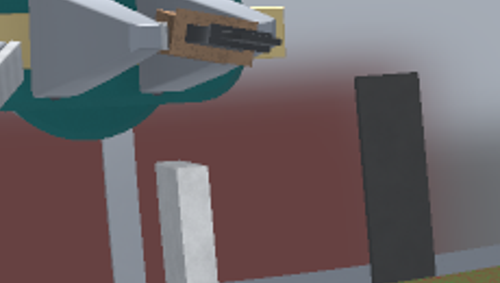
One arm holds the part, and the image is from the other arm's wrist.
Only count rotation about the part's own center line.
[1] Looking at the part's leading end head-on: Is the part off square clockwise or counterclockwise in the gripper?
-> Clockwise

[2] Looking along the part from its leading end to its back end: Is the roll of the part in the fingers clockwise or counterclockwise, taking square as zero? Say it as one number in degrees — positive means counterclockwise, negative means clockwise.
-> -11

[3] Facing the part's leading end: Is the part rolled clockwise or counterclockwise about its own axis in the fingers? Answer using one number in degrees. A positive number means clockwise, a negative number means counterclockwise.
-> 11
